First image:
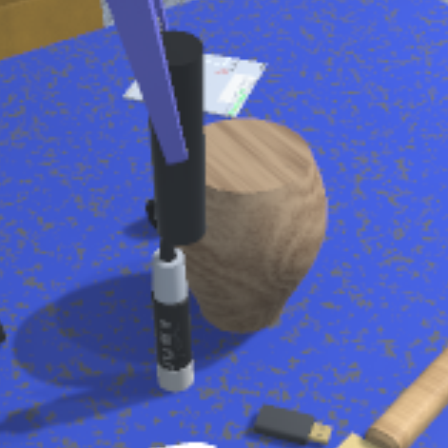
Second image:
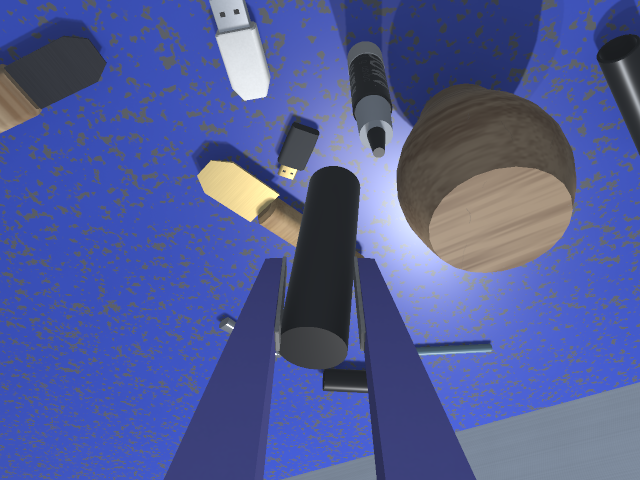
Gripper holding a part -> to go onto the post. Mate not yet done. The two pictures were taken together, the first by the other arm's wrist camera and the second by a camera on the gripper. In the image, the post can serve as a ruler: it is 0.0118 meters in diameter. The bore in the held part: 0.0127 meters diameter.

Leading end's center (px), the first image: (181, 229)
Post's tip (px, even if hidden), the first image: (166, 230)
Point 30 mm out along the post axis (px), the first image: (161, 144)
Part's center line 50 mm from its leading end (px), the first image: (174, 75)
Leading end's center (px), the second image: (334, 186)
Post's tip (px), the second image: (378, 152)
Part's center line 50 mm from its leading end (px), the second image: (315, 322)
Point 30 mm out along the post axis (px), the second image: (388, 217)
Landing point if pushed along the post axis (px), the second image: (333, 166)
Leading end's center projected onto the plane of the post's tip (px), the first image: (182, 256)
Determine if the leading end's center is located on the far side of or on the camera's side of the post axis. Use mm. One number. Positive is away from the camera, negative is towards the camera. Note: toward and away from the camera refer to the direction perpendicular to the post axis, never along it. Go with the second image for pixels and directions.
3.3
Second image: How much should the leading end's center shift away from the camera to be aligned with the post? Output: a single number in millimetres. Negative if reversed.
-3.3
